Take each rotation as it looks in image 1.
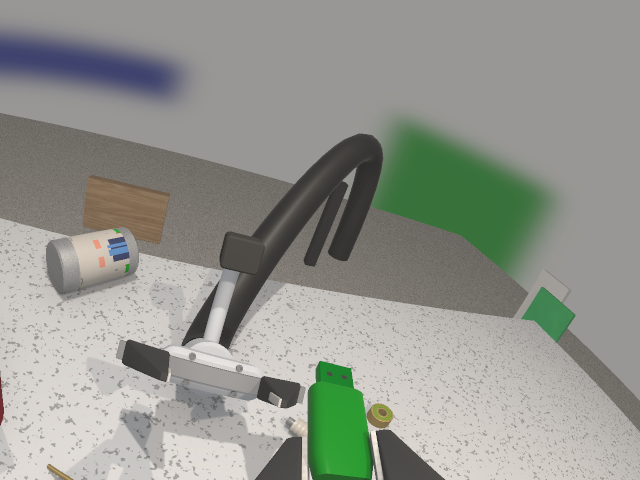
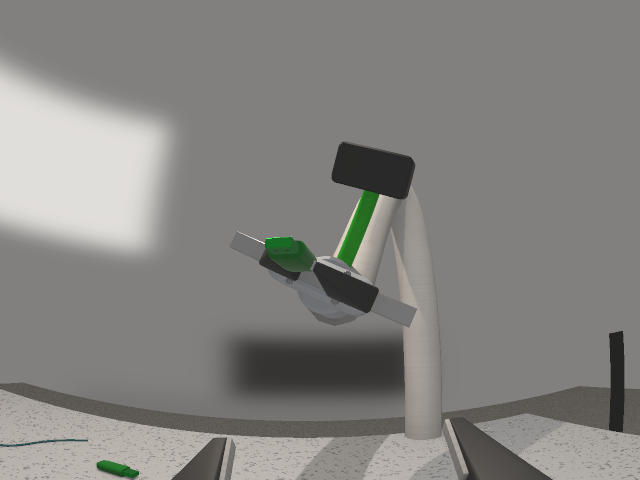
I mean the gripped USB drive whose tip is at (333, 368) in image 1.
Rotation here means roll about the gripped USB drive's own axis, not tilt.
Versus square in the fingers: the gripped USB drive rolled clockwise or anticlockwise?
Clockwise
